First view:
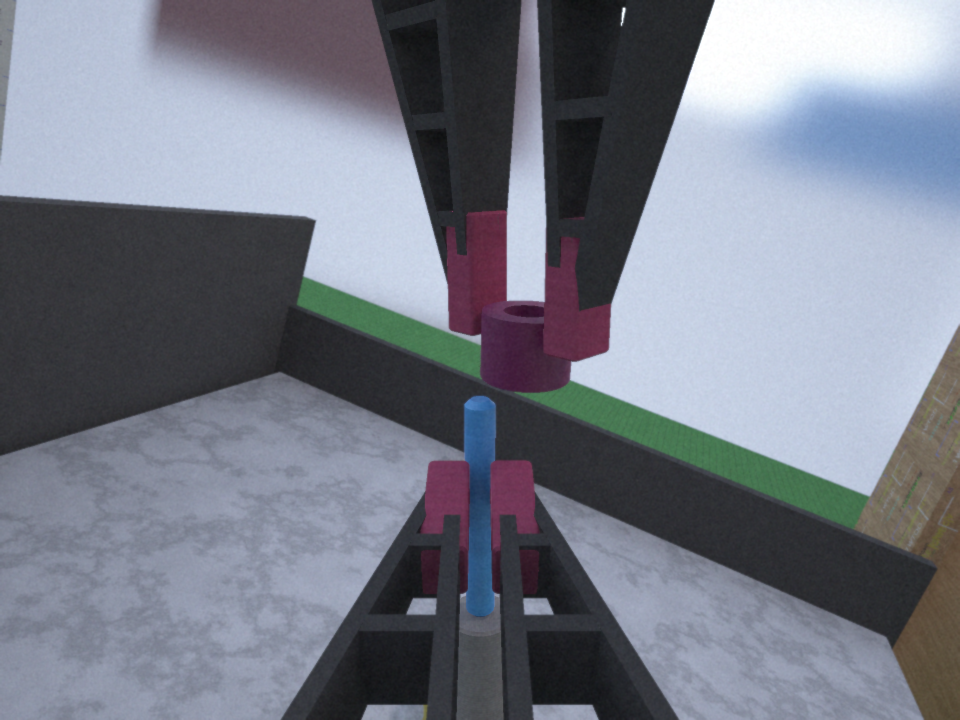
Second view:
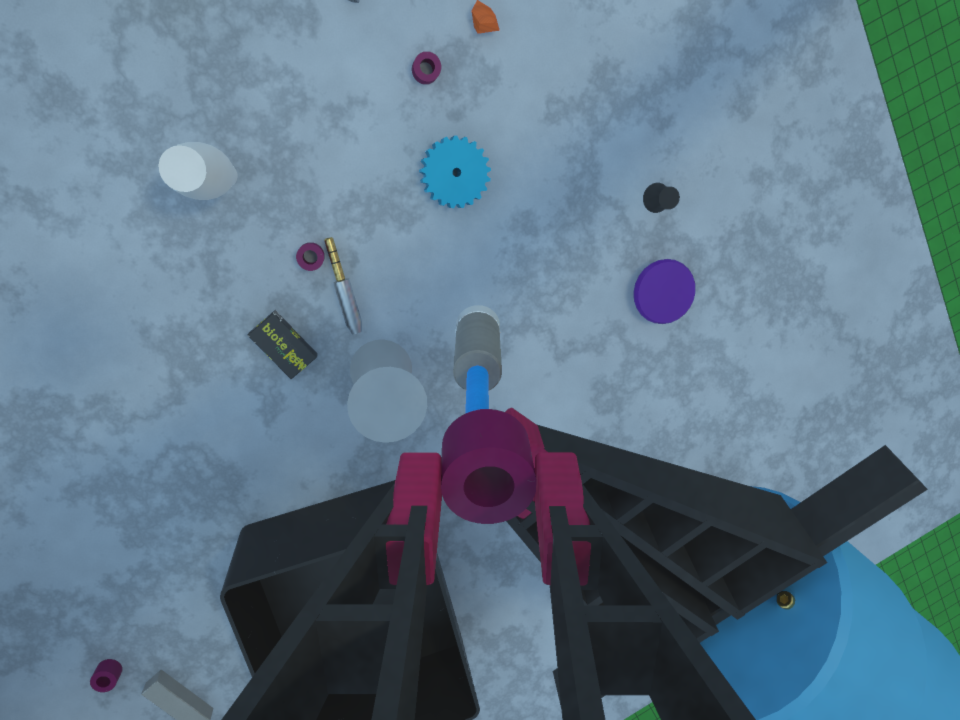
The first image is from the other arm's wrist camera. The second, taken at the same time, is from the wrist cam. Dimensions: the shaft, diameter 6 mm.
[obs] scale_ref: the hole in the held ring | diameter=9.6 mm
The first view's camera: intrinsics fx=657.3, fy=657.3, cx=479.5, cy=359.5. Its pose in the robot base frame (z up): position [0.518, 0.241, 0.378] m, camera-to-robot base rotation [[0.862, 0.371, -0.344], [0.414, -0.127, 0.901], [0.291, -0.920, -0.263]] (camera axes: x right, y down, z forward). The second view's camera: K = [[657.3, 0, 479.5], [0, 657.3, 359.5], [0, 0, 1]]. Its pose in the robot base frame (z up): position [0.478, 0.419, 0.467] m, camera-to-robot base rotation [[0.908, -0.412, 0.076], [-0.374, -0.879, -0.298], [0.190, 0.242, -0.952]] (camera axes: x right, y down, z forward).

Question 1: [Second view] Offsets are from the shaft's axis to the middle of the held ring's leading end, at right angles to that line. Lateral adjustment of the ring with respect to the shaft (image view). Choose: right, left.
Left

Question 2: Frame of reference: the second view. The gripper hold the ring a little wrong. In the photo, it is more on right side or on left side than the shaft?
Right side

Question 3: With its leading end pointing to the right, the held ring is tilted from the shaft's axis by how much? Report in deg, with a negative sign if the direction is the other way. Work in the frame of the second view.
-2

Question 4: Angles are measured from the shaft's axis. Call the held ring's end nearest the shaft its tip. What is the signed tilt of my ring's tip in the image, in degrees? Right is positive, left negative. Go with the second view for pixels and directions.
-2°

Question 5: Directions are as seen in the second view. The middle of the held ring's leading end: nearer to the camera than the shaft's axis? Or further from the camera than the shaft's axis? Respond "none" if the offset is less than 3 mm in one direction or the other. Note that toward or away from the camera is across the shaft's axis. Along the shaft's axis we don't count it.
nearer

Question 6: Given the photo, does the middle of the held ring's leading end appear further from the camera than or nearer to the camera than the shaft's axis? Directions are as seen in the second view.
nearer
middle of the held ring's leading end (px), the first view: x=524, y=377
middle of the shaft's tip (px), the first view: x=479, y=399
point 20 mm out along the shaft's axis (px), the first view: x=479, y=296
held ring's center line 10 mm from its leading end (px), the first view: x=527, y=329
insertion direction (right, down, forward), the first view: [0.00, 0.96, 0.29]
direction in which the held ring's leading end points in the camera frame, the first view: [-0.03, 0.95, 0.32]
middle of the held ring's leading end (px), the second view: x=485, y=445
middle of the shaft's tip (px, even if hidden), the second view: x=476, y=479
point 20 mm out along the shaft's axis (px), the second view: x=476, y=544
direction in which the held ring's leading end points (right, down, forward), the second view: [-0.04, -0.46, 0.89]
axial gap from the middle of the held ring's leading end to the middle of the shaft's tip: 2 mm
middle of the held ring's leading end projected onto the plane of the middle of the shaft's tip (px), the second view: x=485, y=438
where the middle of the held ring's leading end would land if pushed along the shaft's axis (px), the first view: x=524, y=388

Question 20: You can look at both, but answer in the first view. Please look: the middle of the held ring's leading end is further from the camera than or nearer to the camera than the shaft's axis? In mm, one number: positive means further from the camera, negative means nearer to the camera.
6

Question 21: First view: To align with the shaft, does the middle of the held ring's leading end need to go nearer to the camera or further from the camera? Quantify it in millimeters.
nearer, 6 mm

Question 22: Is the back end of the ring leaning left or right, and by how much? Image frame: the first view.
Right, 2°

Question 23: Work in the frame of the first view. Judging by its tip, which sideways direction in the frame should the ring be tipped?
Right
